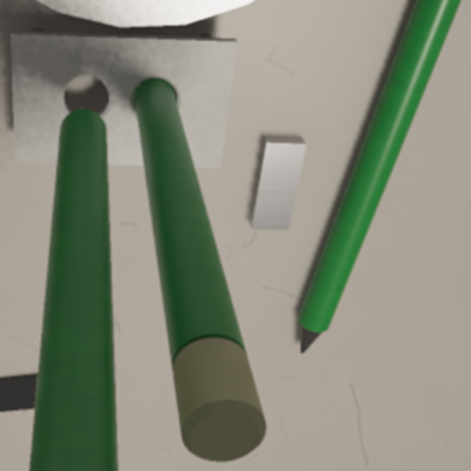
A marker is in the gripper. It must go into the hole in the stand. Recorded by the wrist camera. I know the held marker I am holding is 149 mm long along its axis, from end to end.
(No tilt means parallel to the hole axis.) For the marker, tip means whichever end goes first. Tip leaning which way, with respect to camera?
Toward the camera.
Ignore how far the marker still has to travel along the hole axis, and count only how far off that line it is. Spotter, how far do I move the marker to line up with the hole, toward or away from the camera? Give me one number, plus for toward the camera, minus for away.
-4.1 mm
